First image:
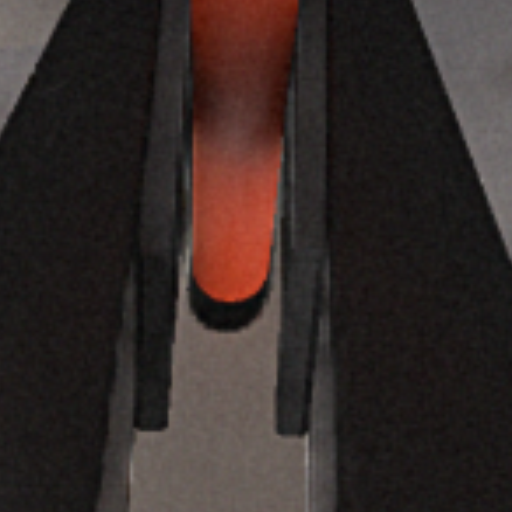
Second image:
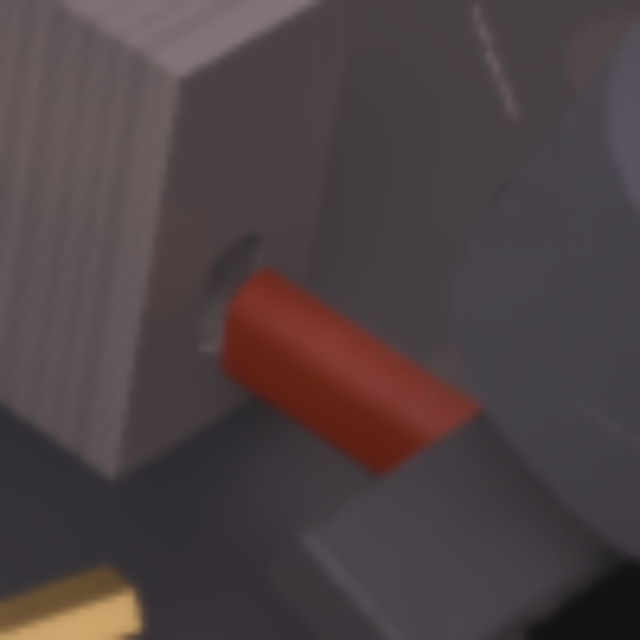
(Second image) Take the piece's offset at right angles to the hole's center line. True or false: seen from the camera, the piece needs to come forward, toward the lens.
True
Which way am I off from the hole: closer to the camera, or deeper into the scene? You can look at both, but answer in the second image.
Deeper into the scene.
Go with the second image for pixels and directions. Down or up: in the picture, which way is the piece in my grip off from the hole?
down
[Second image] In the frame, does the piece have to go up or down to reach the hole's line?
It has to go up in the frame.
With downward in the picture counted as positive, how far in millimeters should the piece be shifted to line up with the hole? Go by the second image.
-1.0 mm
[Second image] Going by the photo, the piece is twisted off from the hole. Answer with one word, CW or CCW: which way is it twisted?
CCW
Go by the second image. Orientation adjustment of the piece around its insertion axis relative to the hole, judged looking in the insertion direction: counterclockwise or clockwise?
clockwise
